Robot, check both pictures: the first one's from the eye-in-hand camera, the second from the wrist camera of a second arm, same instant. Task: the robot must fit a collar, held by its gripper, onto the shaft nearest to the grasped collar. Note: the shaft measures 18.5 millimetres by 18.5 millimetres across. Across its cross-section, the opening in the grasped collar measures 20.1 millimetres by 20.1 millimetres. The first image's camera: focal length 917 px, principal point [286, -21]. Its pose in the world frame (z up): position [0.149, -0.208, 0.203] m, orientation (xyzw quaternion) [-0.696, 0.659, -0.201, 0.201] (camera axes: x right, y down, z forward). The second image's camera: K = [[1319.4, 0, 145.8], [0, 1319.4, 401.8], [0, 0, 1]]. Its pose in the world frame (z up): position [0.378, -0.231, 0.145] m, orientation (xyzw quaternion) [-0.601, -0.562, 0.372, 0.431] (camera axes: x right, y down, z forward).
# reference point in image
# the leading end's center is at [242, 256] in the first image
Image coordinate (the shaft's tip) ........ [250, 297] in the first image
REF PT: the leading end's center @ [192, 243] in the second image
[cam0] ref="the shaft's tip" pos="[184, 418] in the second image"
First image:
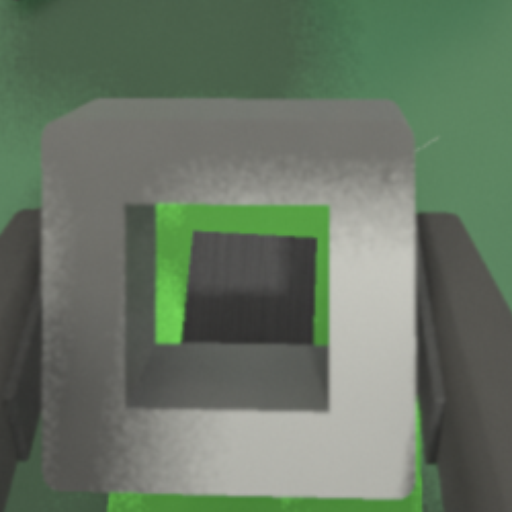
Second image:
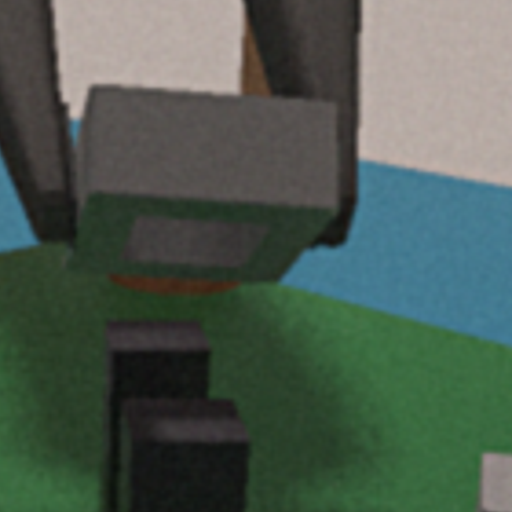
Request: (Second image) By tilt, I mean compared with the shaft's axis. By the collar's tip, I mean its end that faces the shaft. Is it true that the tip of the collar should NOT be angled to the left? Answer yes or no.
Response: no
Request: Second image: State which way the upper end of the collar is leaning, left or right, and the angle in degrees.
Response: Left, 2.5 degrees
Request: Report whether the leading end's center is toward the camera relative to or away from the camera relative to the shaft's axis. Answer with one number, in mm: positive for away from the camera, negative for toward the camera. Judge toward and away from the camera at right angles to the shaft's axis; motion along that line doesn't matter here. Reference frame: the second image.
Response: 2.4
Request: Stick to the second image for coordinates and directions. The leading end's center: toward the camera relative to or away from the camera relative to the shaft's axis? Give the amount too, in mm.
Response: 2.4 mm away
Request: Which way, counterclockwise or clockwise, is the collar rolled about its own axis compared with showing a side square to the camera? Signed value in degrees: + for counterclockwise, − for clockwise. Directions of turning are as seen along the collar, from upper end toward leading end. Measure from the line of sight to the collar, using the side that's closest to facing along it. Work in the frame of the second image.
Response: 10.6
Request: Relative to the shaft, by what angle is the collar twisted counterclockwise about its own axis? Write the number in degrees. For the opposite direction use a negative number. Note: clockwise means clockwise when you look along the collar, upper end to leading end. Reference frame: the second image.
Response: 2.6
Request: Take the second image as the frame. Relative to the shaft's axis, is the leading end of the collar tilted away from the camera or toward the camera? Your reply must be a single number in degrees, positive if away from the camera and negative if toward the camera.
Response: -33.0
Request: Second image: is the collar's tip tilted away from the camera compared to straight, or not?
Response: no
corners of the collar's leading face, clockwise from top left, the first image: [85, 98], [401, 98], [402, 418], [86, 412]
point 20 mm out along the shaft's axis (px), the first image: [247, 257]
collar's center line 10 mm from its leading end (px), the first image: [233, 285]
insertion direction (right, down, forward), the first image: [-0.02, 0.55, 0.84]
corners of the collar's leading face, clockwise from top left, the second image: [87, 192], [341, 209], [278, 285], [63, 272]
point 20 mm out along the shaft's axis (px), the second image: [190, 298]
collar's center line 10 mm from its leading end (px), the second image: [192, 182]
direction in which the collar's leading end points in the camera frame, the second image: [-0.01, 0.98, -0.22]
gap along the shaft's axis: 28.2 mm
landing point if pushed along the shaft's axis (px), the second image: [183, 413]
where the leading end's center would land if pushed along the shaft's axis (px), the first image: [247, 314]
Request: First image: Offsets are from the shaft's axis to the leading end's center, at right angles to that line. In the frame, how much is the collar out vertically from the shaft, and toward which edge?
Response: 2.3 mm, toward the bottom edge
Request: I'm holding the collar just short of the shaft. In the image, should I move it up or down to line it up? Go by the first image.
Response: up
